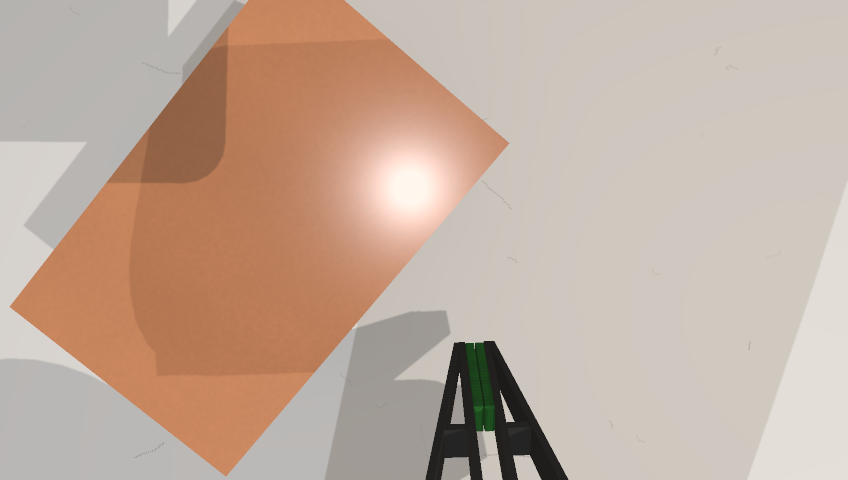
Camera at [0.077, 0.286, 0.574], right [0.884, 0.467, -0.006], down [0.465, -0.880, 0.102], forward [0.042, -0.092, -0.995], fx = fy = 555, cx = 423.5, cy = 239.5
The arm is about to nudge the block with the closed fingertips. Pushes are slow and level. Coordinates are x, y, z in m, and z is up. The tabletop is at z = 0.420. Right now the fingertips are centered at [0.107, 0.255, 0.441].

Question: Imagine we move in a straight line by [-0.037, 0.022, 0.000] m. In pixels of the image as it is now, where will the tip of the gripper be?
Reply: [380, 203]

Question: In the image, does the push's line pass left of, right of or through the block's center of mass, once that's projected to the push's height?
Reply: Right of it

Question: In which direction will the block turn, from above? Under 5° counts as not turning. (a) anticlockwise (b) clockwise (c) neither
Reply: a

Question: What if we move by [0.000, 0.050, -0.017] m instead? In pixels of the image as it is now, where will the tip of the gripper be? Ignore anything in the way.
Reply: [557, 173]

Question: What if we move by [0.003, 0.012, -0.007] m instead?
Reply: [502, 310]

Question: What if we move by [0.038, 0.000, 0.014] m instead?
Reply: [626, 448]
